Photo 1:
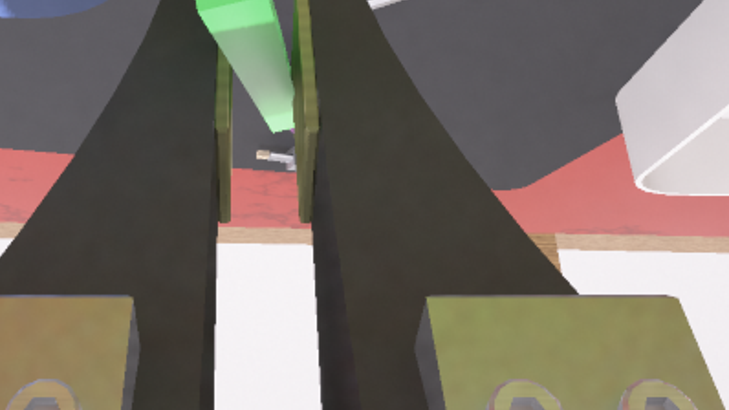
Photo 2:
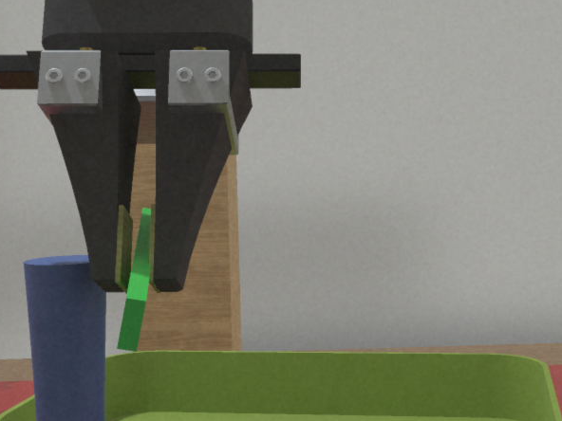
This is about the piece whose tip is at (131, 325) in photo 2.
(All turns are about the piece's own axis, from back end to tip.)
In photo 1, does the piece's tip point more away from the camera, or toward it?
Away

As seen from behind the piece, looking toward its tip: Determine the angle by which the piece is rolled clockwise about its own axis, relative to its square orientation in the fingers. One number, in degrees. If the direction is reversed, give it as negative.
-13

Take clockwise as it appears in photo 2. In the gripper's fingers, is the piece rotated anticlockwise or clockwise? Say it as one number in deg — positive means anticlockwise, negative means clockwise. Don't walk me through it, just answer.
-13

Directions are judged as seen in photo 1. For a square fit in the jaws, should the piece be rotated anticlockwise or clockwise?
Clockwise
